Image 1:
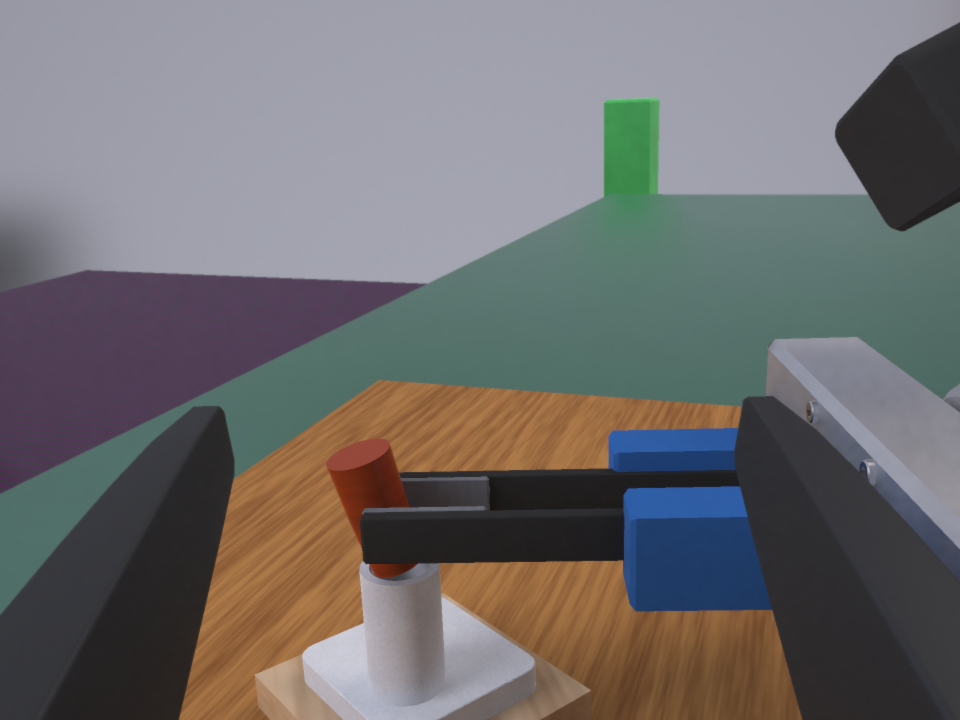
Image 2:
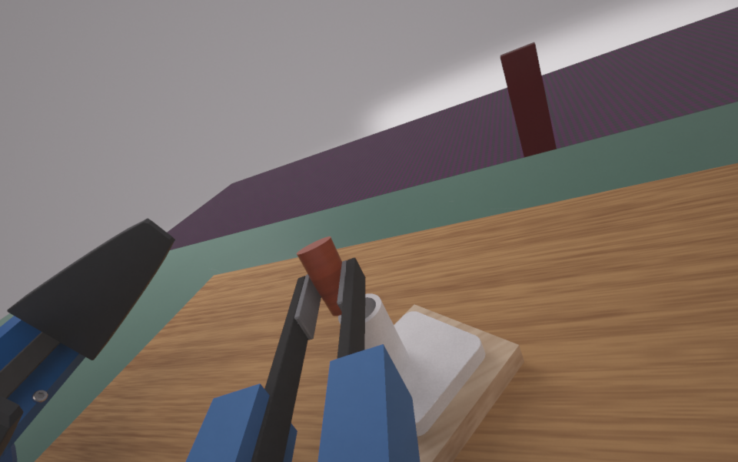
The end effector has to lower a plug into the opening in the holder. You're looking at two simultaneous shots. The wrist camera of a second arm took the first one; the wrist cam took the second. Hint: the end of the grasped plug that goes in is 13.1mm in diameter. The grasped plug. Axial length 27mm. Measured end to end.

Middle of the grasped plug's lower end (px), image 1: (397, 562)
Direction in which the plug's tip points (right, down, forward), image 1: [0.28, 0.91, 0.31]
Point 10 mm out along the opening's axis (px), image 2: (348, 289)
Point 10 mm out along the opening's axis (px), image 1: (396, 524)
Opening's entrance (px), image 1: (399, 565)
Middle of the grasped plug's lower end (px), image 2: (345, 307)
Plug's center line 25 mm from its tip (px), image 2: (315, 249)
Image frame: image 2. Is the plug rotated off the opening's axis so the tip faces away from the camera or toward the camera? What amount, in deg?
Toward, 14.0 deg
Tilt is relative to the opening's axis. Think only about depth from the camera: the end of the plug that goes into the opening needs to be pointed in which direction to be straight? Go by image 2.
Away from the camera
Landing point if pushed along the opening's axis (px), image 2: (348, 313)
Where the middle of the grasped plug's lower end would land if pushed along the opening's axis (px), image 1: (398, 575)
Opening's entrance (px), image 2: (359, 309)
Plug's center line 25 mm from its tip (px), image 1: (360, 461)
